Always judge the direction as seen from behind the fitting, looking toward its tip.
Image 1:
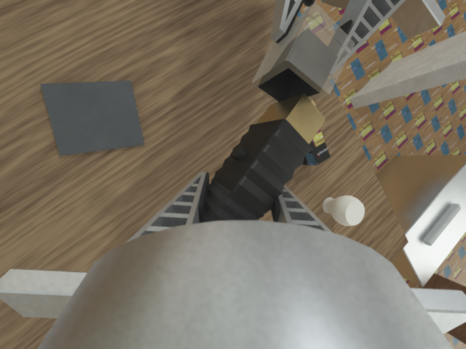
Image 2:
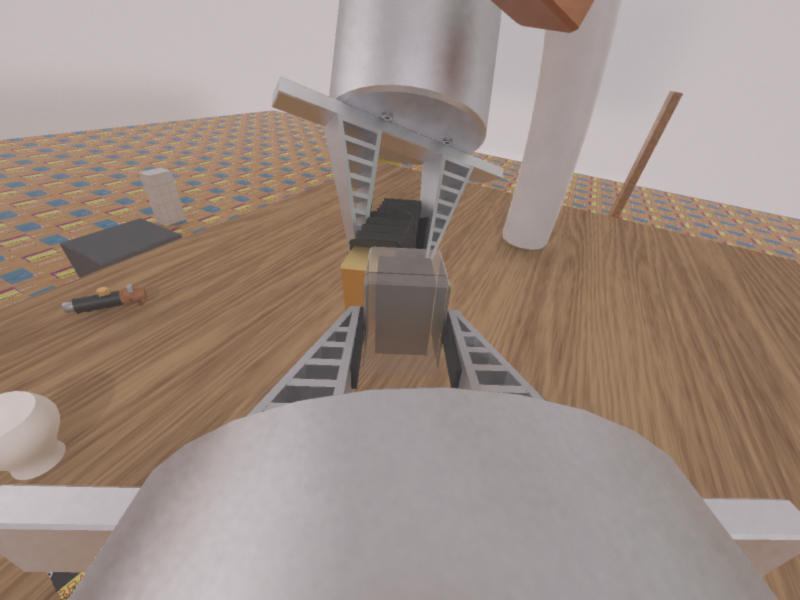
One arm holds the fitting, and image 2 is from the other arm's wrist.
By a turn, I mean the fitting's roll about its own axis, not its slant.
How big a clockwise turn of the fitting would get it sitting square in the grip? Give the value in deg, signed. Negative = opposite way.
-24

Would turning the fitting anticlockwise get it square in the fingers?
Yes
